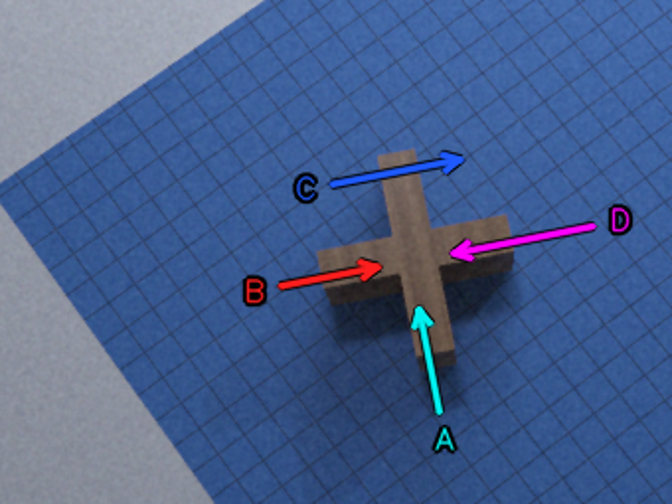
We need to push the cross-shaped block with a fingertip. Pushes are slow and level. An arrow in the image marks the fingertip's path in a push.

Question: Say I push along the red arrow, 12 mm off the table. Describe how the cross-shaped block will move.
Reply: It slides along with almost no turn.
